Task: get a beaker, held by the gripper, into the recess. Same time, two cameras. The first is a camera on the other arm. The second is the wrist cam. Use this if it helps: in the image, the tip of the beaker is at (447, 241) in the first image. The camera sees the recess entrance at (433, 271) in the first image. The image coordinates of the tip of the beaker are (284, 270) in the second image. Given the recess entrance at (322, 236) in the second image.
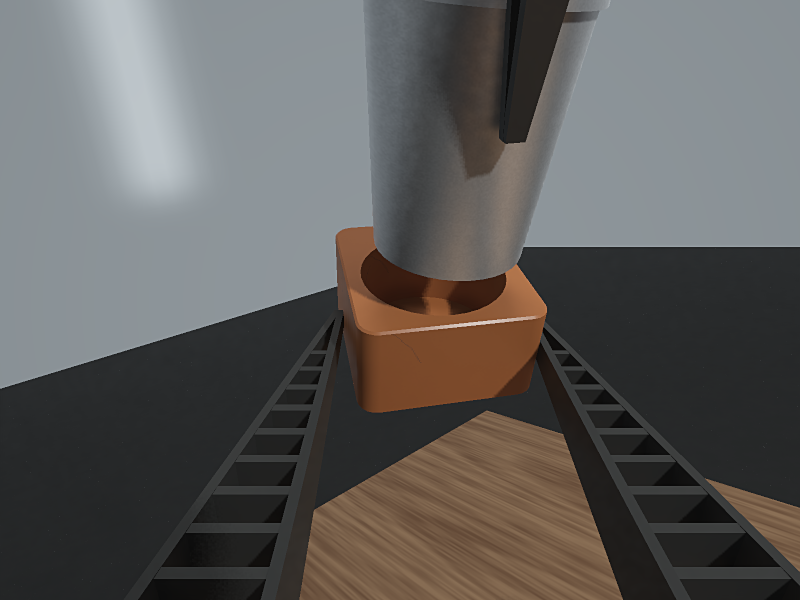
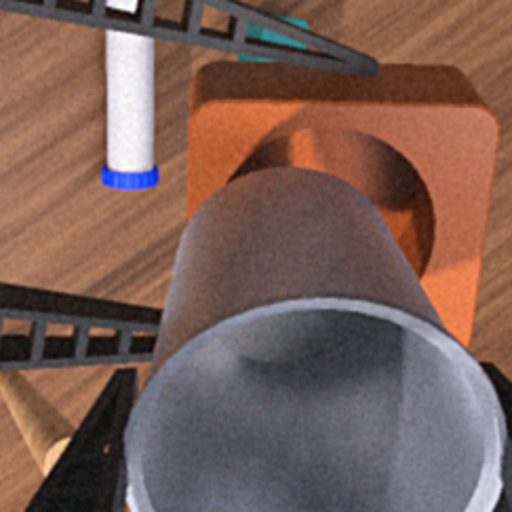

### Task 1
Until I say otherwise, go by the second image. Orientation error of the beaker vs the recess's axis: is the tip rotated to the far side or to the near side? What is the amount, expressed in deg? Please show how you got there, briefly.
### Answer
Tip at (284, 270)
50 mm back along its center line: (307, 426)
If it were straight, that would be at (304, 414)
The difference has a component of 12.0 px to the far side
At about 6.04 px/mm, that's 12.0 / 6.04 = 2.0 mm
Its tail end leans asin(2.0 / 50) = 2° that way, so its tip points to the near side
So: Near side, 2°
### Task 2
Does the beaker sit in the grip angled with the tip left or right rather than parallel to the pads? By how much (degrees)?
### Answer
Left, 1°
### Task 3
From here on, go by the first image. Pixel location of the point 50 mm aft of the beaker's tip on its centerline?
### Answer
(474, 37)
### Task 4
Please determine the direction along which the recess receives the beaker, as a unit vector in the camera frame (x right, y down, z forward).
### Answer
[-0.03, 0.81, 0.58]
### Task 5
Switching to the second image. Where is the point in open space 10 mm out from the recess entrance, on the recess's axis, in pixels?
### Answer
(327, 257)
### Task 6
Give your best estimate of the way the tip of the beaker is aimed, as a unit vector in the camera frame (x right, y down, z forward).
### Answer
[0.00, -0.51, 0.86]
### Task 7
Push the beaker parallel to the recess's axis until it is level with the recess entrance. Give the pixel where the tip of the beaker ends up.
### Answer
(280, 239)
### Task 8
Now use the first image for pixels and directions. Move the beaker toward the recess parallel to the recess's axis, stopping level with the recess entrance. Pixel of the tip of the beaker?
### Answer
(442, 286)
